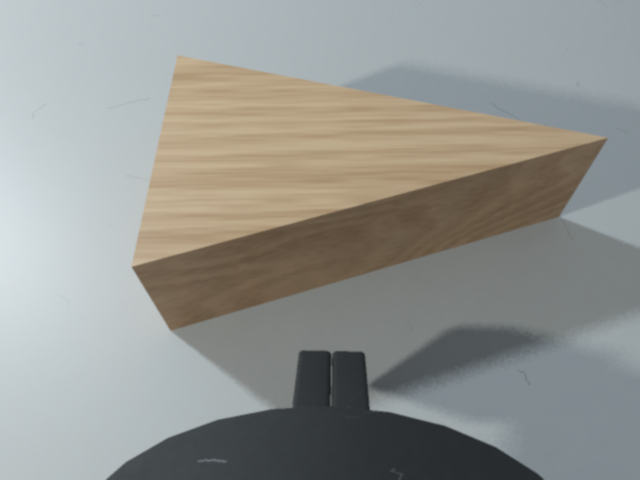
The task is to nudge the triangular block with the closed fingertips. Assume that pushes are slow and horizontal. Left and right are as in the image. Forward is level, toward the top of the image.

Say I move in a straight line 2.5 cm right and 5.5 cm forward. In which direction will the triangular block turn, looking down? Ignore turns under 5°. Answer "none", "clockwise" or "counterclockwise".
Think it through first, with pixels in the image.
The push goes from (331, 375) to (415, 192).
In the image, it goes mostly up.
The center of mass is at (309, 185). Projected to the push's height, it's at (309, 193).
The push's line passes right of the center of mass.
Pushing up, right of the center of mass, turns it counterclockwise.
Answer: counterclockwise

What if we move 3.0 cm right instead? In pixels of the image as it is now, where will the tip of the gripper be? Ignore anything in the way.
(459, 374)
